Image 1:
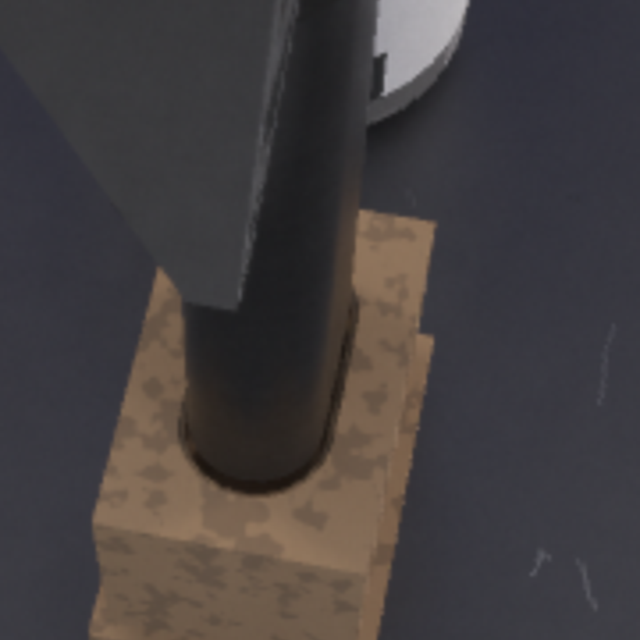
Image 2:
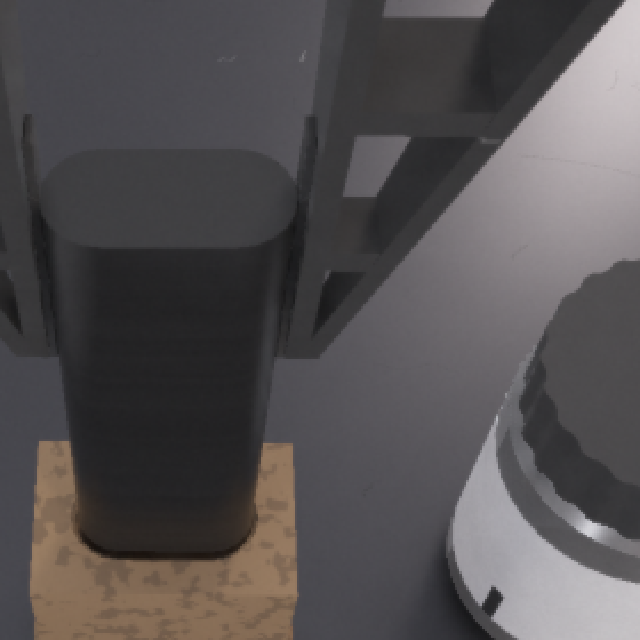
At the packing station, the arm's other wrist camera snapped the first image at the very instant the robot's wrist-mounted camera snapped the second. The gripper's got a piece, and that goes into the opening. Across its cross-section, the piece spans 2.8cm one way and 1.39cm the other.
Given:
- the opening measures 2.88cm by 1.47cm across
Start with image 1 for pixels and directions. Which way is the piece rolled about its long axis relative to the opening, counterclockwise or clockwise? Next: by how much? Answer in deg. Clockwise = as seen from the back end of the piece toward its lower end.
0.0 degrees
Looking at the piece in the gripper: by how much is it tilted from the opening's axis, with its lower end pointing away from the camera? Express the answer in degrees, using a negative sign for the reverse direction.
0.1
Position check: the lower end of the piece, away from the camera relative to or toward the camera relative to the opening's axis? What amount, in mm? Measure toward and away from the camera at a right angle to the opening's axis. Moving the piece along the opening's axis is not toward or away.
0.2 mm away
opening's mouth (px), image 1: [269, 367]
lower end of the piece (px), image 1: [270, 360]
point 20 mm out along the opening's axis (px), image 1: [272, 262]
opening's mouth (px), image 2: [164, 516]
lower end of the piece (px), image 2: [165, 513]
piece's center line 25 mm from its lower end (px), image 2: [166, 425]
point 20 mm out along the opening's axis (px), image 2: [164, 448]
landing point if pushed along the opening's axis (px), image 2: [165, 516]
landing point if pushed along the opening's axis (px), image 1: [270, 366]
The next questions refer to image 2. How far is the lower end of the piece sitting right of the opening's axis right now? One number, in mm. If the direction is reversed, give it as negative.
0.2
